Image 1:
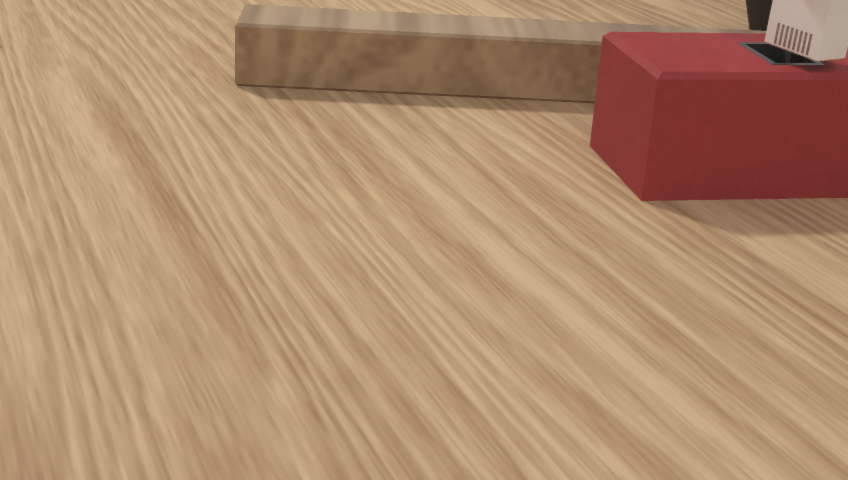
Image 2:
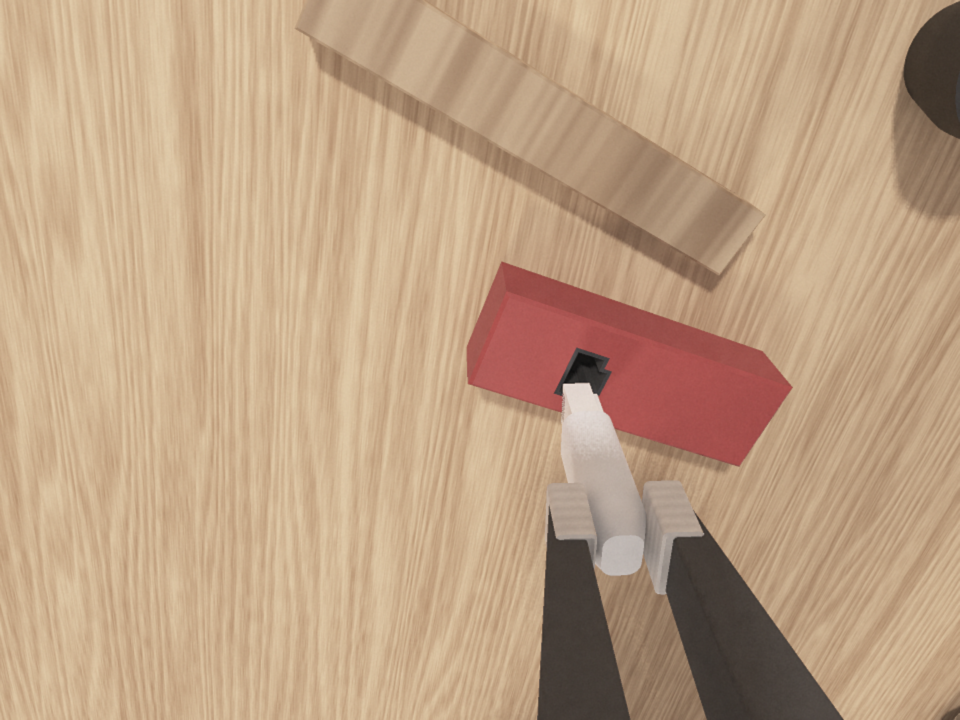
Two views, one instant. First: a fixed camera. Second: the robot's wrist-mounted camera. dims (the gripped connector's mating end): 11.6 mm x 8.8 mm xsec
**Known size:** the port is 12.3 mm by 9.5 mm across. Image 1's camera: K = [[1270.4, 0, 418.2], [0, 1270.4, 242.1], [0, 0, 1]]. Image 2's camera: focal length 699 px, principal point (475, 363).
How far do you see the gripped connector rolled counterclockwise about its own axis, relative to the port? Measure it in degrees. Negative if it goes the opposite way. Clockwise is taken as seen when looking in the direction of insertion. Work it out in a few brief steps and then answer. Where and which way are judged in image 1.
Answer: Across its tip, its midline runs from (777, 41) to (831, 60)
Matched to the port, that would run from (788, 41) to (820, 60)
So it's rolled about 21° counterclockwise
So: 21
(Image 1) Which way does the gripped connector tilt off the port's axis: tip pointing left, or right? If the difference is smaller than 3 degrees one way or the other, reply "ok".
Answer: ok
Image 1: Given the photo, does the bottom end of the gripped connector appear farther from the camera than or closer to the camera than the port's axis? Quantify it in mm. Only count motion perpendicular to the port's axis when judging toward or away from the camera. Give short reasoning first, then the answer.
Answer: Image 1: tip at (803, 50), port at (779, 53)
Image 2: tip at (574, 402), port at (581, 376)
Let g be the gap along the axis, d the offset away from image 1's camera, and s the offset to the right in image 1
s ≈ 3.8 mm
In image 1 it looks 0.9 mm out along the axis: 0.97 g + 0.23 d = 0.9
In image 2 it looks -3.7 mm across the axis (right is positive): 0.93 d + 0.38 s = -3.7
Solving: g = 2.2 mm, d = -5.5 mm
So: 5.5 mm closer
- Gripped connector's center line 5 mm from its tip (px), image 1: (810, 21)
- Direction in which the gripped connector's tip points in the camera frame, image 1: [-0.09, 0.91, 0.40]
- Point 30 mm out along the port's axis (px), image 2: (603, 444)
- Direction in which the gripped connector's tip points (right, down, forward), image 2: [-0.05, -0.50, 0.86]
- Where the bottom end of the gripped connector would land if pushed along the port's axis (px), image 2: (573, 397)
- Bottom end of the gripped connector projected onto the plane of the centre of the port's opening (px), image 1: (801, 64)
